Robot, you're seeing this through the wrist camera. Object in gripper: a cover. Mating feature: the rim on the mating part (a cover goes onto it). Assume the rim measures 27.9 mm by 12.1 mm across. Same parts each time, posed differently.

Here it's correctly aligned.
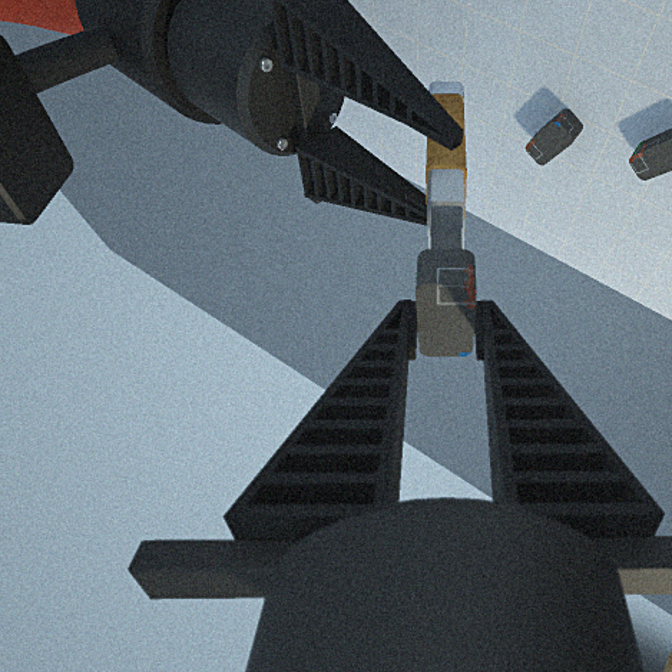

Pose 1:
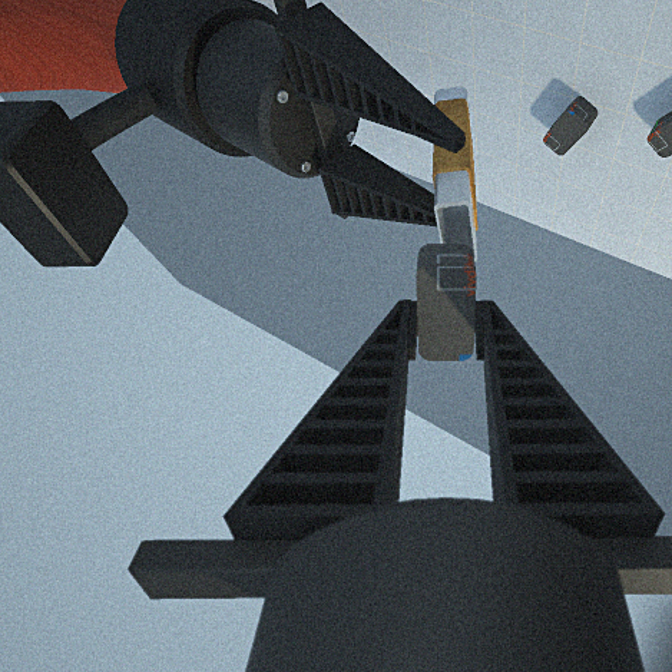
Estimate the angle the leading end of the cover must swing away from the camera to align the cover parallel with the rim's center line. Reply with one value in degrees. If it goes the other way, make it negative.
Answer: -17.0

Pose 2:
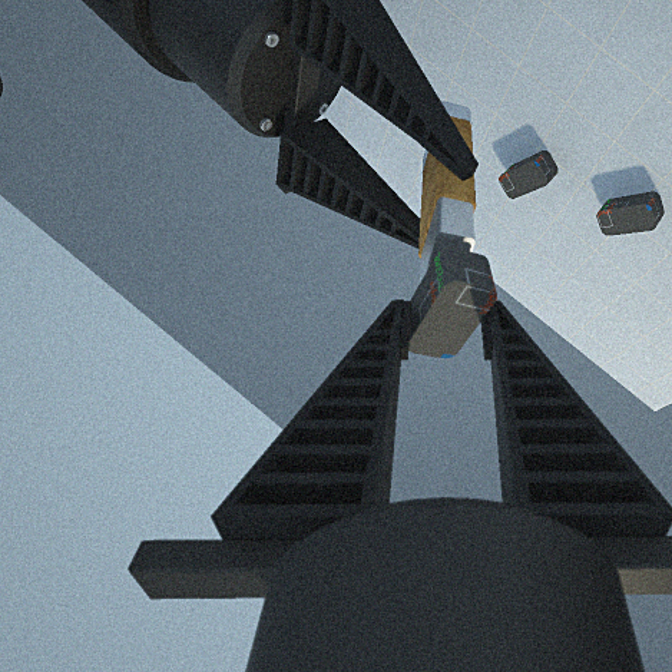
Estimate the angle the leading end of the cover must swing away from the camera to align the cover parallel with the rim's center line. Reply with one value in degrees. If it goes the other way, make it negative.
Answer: 0.3

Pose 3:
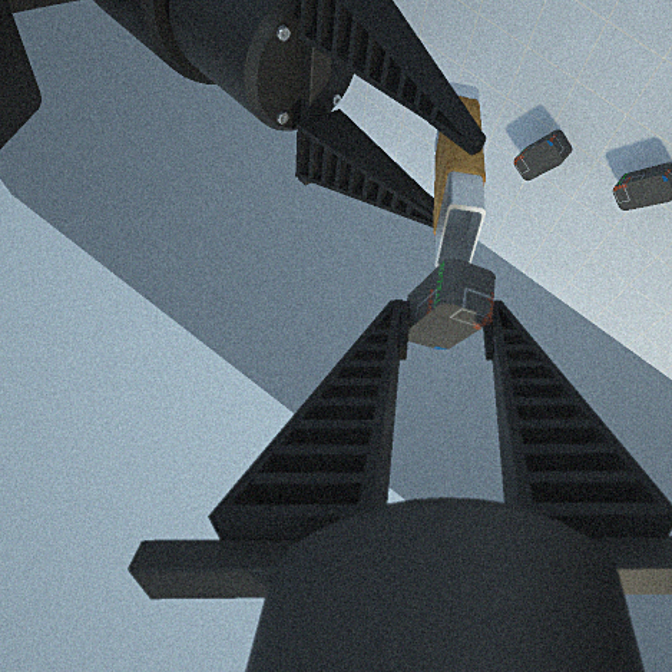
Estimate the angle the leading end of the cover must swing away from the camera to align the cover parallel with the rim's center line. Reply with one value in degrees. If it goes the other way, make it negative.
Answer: 16.3

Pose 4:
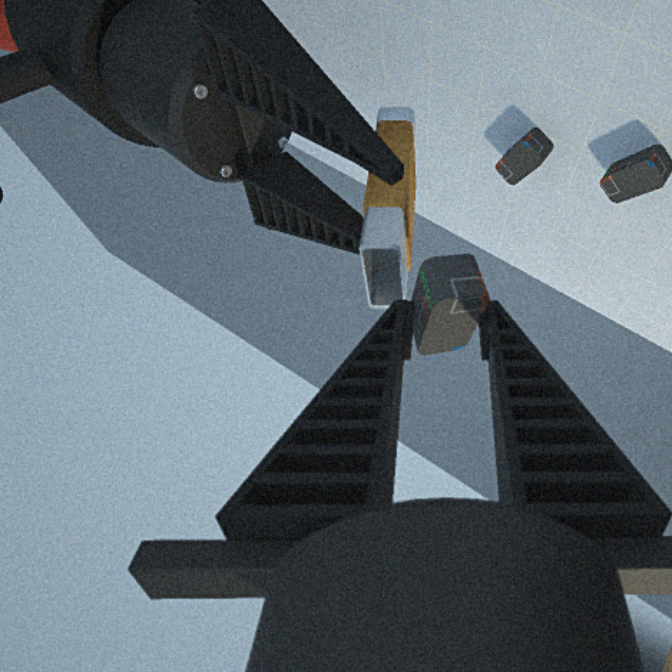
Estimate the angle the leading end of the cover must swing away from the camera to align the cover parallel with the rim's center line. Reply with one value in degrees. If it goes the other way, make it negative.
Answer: 11.2

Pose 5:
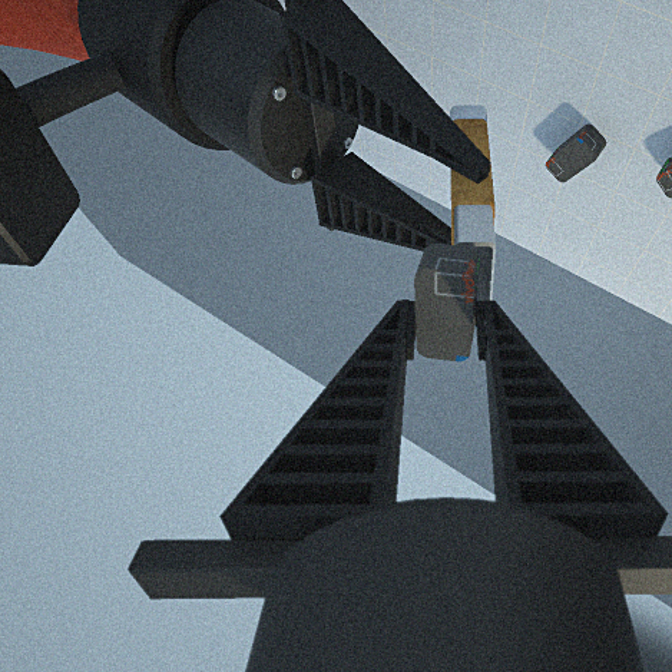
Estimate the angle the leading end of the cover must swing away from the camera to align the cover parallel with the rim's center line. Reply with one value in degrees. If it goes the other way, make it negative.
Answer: -11.3

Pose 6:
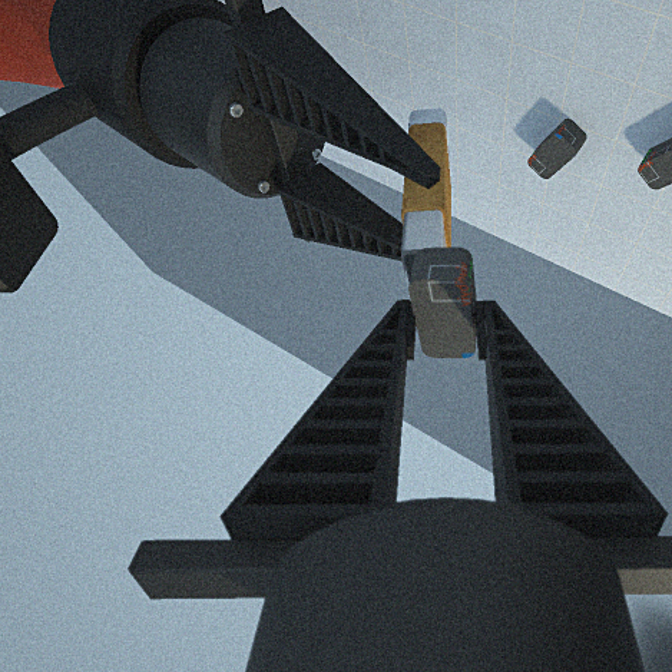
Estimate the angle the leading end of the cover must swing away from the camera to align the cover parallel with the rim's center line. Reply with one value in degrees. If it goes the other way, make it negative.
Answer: -2.8

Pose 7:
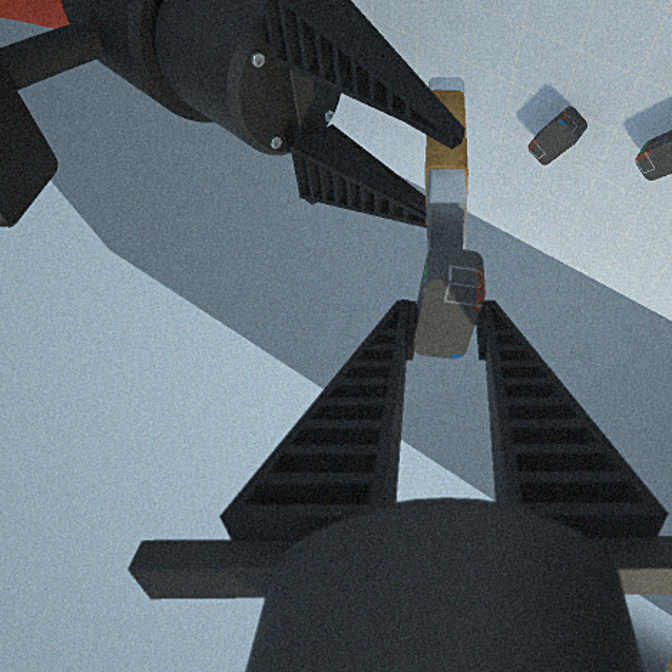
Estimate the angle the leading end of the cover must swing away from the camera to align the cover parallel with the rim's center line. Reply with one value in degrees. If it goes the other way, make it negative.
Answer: -2.2
